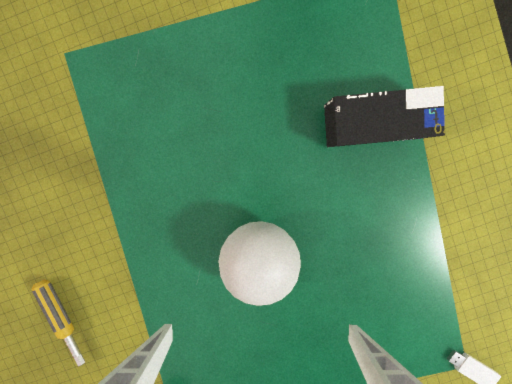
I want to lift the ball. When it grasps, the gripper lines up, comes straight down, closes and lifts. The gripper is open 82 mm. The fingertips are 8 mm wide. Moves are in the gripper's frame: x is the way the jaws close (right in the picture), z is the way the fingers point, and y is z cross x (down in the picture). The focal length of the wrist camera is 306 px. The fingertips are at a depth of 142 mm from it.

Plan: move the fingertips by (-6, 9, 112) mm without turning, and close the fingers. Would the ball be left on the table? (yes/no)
no

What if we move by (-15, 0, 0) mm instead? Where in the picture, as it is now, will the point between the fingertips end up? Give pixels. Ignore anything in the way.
(227, 332)

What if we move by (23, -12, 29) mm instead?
(302, 282)
